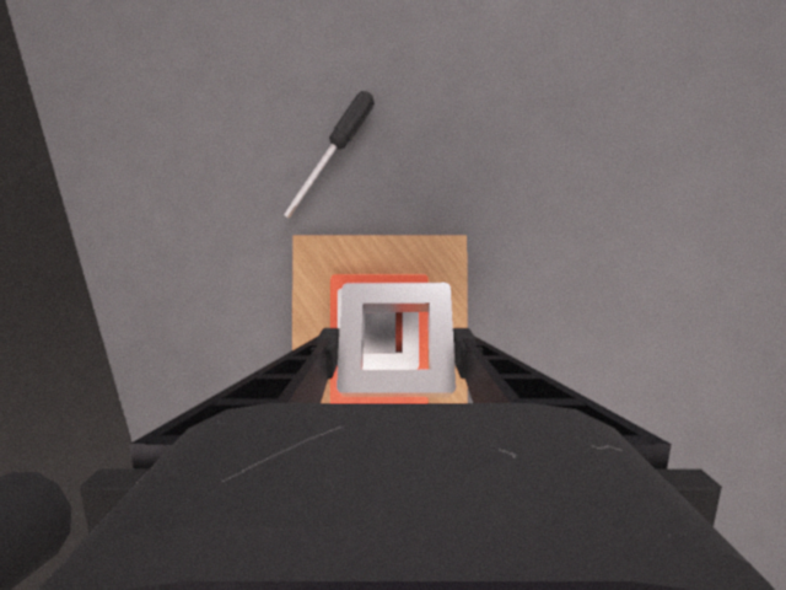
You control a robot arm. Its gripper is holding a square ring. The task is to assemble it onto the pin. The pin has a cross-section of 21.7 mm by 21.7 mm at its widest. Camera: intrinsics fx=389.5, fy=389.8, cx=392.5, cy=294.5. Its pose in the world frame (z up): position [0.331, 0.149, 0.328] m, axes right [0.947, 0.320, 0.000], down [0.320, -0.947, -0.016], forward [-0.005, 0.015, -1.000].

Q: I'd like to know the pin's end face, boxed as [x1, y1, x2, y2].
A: [355, 313, 395, 354]
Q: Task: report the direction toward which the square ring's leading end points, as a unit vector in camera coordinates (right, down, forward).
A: [0.02, 0.38, 0.92]
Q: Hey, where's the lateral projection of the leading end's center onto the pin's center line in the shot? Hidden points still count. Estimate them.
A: (373,337)
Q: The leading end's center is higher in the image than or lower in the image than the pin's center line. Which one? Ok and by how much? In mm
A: 2.6 mm lower
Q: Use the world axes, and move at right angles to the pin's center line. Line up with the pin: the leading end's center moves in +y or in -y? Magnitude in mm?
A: 1.1 mm -y
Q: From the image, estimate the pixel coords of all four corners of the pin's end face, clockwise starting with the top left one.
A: (355,313), (395,313), (395,354), (355,354)
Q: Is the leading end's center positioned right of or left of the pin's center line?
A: right
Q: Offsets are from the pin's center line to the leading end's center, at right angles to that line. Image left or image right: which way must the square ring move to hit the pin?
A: Image left
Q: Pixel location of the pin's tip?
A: (375,333)
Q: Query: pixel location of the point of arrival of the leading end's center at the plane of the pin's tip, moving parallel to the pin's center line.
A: (395,338)
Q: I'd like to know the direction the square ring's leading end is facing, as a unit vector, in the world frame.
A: [0.13, -0.35, -0.93]
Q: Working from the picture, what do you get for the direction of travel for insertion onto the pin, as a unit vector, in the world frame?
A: [0.00, 0.00, -1.00]
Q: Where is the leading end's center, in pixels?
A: (396,342)
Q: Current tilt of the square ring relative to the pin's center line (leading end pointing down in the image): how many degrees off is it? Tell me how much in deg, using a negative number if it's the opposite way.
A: 22
